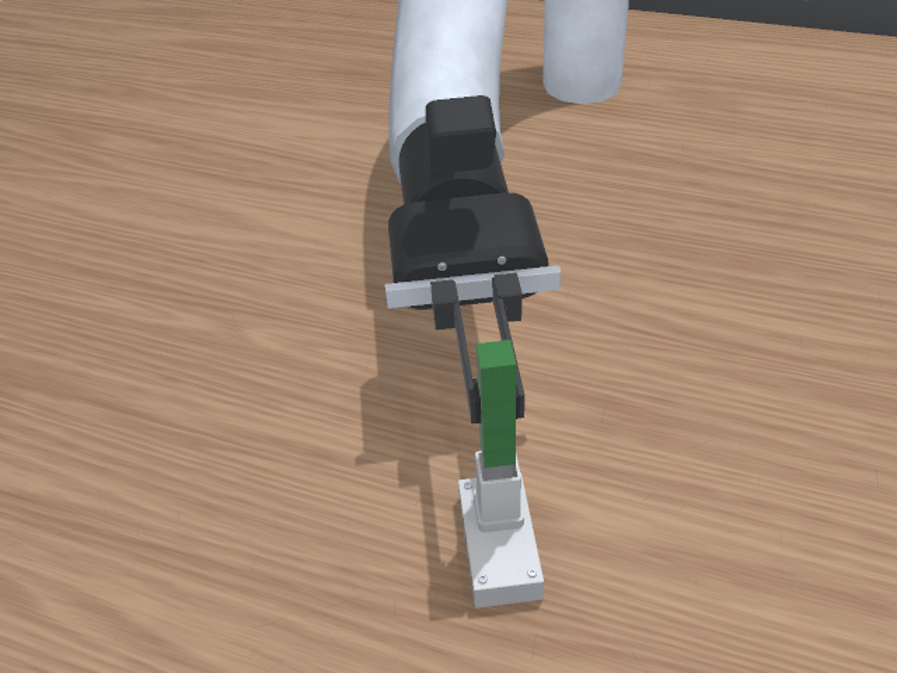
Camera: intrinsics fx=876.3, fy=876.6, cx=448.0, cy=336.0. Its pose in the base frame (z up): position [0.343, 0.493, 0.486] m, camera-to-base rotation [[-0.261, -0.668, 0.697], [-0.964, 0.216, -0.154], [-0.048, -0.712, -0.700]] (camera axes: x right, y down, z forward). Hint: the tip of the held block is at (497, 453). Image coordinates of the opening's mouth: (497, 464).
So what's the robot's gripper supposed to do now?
It's lined up and straight, so slide it straight in.
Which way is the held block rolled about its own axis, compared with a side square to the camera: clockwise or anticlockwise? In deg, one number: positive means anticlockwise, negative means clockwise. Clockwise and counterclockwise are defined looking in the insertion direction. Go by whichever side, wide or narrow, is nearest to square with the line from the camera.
8
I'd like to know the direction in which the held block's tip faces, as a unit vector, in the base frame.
[0.00, 0.00, -1.00]
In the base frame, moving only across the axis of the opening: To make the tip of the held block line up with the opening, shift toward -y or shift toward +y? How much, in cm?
+y, 0.01 cm
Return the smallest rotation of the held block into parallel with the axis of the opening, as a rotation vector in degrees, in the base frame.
[0, 0, 0]
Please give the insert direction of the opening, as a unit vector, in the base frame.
[0.00, 0.00, -1.00]
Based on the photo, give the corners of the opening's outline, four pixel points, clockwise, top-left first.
(478, 453), (512, 449), (518, 476), (482, 481)
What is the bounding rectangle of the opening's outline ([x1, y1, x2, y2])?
[478, 449, 518, 481]
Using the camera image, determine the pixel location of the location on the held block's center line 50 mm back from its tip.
(496, 391)
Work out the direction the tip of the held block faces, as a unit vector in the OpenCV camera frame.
[0.05, 0.71, 0.70]
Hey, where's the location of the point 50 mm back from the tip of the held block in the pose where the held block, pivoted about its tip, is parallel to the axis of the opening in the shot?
(496, 391)
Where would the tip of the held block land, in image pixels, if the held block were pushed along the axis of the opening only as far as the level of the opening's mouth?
(497, 464)
